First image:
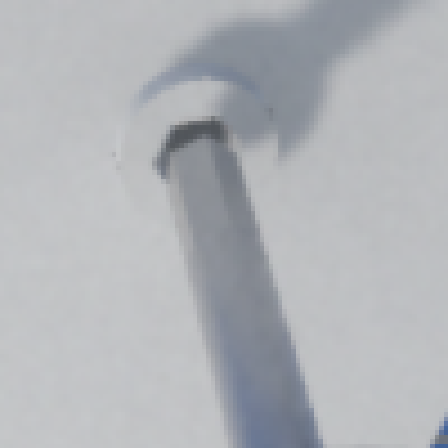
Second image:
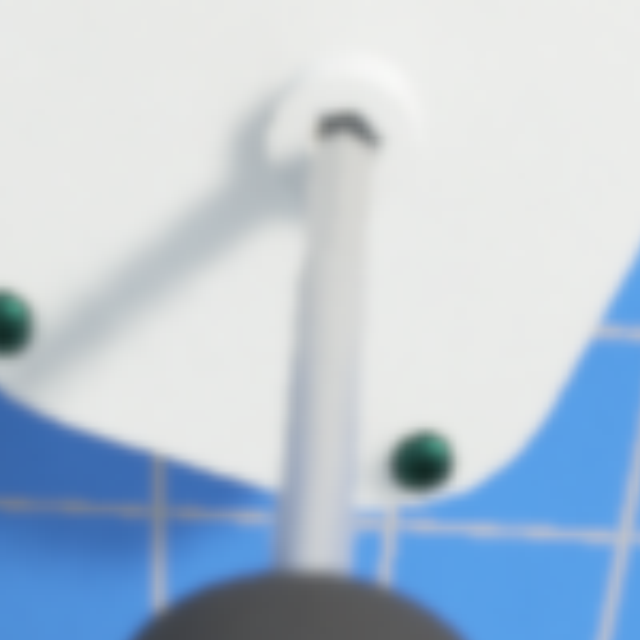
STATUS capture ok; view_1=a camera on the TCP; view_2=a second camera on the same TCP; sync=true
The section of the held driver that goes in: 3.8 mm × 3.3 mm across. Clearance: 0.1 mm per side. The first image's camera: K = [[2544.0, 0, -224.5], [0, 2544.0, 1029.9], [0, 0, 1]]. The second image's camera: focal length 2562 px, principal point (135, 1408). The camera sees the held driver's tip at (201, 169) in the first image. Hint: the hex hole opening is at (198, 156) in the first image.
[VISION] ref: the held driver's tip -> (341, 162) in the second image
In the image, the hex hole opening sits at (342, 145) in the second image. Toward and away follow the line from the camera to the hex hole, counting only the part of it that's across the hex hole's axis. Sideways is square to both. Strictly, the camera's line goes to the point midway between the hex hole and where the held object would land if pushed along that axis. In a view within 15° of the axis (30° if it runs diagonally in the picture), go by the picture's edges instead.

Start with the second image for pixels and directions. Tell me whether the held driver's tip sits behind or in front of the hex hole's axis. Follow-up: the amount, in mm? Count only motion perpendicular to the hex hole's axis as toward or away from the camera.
0 mm
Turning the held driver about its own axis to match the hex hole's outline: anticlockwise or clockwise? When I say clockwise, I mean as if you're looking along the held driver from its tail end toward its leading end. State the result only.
clockwise
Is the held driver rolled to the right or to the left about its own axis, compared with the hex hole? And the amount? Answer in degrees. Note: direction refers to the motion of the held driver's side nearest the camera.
left, 18 degrees
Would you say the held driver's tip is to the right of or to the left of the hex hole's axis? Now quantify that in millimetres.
0 mm
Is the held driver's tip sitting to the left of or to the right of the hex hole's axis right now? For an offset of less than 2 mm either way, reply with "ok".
ok
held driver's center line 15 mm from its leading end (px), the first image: (241, 318)
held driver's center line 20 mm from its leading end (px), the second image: (322, 415)
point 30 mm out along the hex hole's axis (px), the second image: (313, 536)
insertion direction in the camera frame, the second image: [0.09, -0.86, 0.50]
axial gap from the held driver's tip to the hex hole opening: 1 mm
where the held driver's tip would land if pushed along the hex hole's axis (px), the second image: (343, 145)
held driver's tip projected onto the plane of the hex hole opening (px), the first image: (197, 156)
